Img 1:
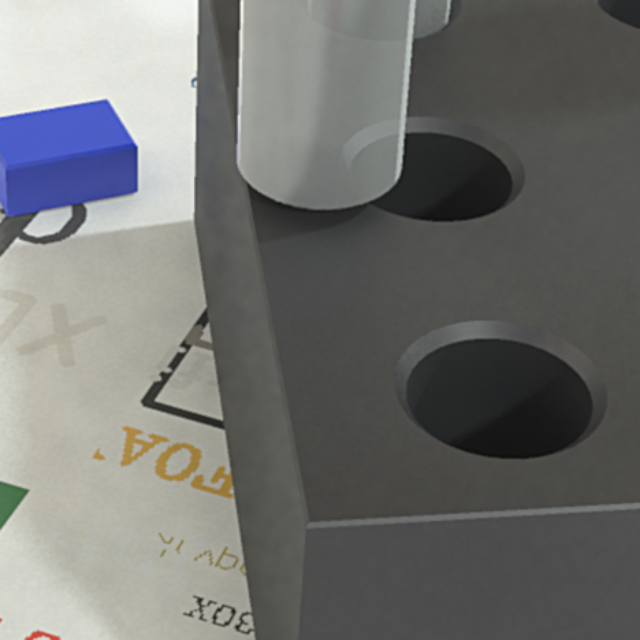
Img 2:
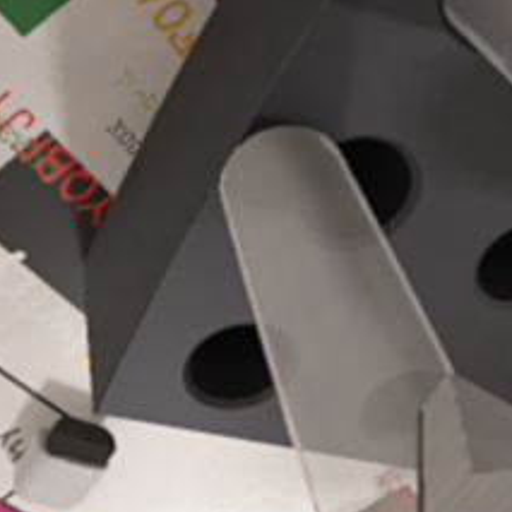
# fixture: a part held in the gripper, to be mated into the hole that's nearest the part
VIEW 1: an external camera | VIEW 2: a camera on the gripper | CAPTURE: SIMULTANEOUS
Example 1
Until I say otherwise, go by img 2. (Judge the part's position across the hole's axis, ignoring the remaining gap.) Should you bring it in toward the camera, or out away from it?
Out away from it
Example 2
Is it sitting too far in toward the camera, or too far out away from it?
Too far in toward the camera
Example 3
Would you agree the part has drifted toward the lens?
Yes
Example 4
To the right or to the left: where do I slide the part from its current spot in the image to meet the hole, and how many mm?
To the right, 11.6 mm
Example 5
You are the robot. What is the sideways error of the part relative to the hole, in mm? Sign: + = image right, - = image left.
-11.6 mm
